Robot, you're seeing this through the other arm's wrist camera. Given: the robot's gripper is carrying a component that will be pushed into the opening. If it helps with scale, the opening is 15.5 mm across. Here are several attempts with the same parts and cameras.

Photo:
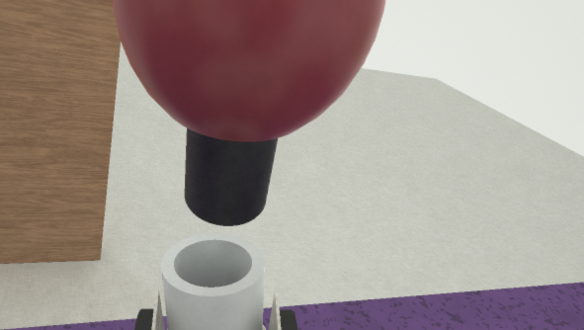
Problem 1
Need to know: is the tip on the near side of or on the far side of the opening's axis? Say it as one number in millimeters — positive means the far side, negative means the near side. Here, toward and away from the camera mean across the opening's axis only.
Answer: 1.4
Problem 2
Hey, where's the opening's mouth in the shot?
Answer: (212, 262)
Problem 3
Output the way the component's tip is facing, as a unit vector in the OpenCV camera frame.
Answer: [-0.08, 0.71, 0.70]

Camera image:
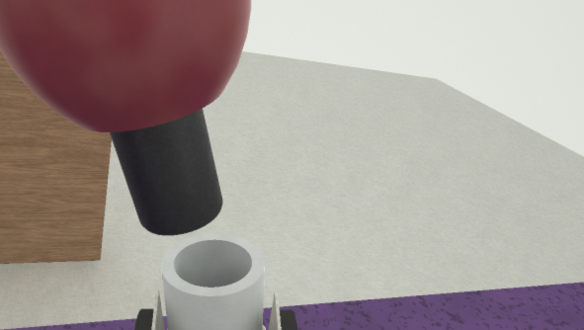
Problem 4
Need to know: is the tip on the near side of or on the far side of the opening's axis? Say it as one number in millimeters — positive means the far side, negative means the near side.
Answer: -2.8
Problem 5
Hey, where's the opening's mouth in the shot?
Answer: (212, 262)
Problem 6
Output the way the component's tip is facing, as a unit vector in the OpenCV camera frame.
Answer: [0.19, 0.81, 0.55]

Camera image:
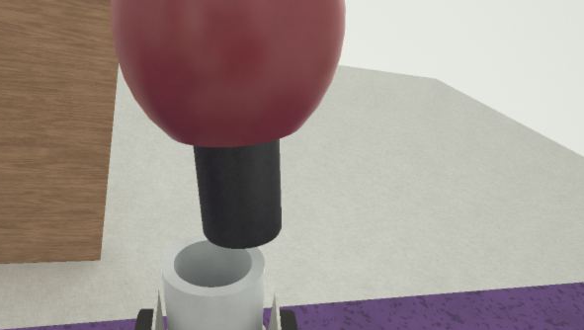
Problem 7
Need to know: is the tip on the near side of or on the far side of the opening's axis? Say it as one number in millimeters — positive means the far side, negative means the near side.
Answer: 0.9
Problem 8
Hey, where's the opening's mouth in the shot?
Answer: (212, 262)
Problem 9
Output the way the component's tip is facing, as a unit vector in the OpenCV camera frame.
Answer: [0.08, 0.87, 0.48]

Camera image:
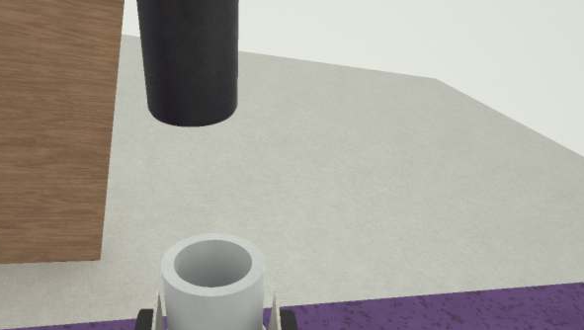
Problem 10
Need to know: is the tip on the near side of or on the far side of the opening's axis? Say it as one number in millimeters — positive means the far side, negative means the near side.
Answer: 3.7
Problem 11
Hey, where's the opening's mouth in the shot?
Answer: (212, 262)
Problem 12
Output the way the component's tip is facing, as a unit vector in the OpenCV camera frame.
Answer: [0.00, 0.78, 0.62]

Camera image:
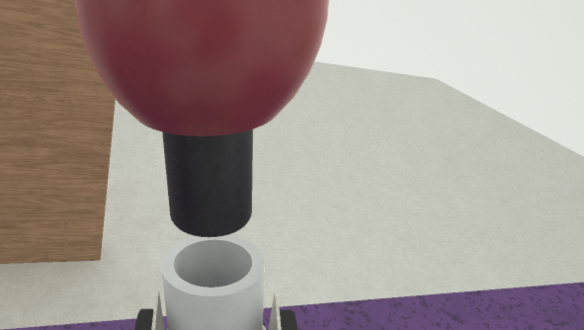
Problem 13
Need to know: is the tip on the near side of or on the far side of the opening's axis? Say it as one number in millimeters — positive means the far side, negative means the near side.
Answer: 0.0
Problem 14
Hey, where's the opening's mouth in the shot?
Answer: (212, 262)
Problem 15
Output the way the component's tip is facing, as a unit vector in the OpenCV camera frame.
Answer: [0.02, 0.83, 0.56]

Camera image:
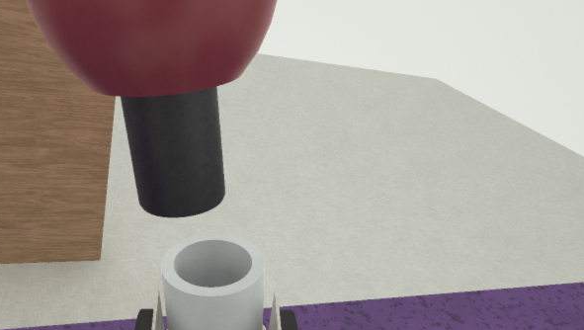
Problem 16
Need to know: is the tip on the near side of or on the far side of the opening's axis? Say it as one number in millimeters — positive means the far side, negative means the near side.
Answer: -2.8
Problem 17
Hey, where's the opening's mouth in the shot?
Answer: (212, 262)
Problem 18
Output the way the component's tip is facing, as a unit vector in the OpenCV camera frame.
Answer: [0.08, 0.87, 0.49]

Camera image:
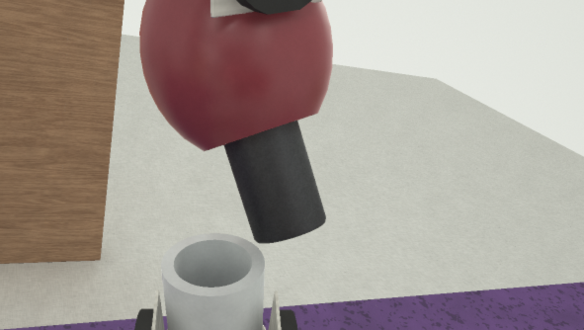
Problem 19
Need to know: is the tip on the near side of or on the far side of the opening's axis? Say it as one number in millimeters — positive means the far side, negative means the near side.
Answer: 6.1
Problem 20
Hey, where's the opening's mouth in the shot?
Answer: (212, 262)
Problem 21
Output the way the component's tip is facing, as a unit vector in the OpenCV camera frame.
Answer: [0.31, 0.93, 0.17]

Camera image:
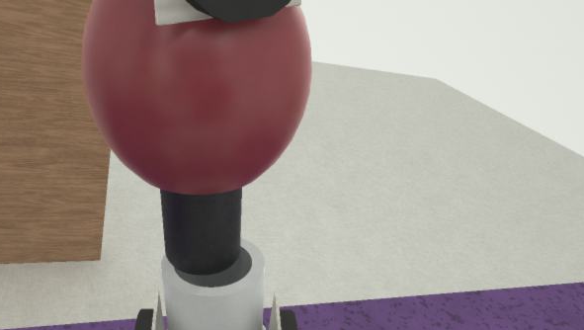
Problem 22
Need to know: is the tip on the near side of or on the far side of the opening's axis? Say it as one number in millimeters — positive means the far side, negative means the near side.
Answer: 2.8
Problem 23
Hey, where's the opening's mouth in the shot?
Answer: (212, 262)
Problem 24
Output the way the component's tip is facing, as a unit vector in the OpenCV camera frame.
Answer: [0.00, 0.81, 0.59]
